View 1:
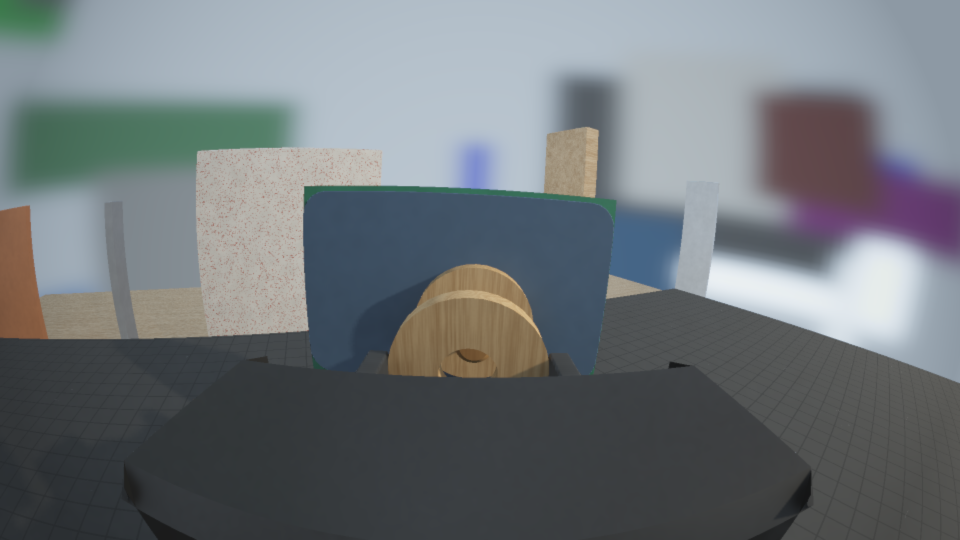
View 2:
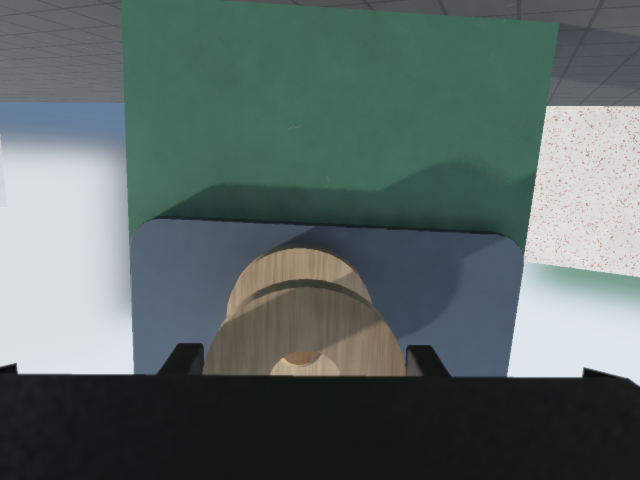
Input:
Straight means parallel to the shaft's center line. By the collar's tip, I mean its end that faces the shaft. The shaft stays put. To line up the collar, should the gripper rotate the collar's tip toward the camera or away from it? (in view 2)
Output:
Rotate the tip 2° toward the camera.

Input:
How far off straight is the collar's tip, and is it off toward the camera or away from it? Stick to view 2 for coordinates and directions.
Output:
2°, away from the camera

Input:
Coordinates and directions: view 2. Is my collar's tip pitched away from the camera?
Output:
Yes.

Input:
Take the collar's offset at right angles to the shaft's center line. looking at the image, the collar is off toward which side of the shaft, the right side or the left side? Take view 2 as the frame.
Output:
the right side

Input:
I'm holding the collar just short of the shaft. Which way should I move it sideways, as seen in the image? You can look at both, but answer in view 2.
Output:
Left.

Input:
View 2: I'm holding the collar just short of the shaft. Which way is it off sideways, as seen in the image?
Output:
Right.
